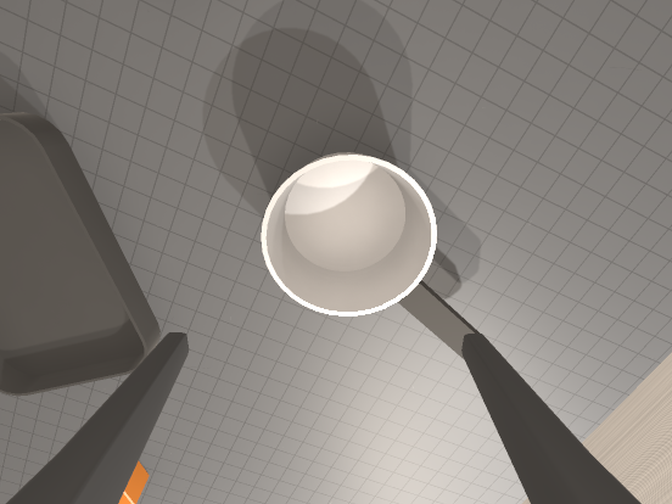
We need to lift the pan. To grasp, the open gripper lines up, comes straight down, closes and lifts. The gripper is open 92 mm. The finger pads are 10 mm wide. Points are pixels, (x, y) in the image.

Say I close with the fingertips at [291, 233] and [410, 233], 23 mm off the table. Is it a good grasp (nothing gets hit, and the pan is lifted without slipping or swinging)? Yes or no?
No
